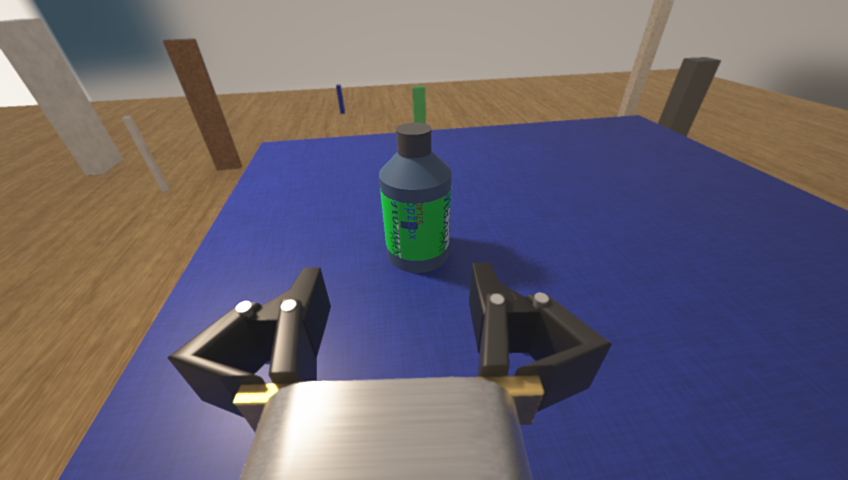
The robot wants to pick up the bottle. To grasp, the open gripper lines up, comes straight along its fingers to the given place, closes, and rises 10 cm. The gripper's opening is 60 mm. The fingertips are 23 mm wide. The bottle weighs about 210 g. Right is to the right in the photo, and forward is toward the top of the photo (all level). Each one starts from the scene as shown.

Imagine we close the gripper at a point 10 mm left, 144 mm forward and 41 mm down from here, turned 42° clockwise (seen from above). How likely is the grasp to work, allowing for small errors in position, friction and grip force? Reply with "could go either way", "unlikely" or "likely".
unlikely

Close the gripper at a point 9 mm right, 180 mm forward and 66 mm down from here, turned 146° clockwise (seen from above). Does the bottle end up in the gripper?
No.

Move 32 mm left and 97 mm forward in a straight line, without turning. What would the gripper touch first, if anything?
Nothing

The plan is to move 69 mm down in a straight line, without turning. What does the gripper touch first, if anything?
Nothing

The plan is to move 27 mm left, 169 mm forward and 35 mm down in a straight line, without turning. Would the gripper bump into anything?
Yes.
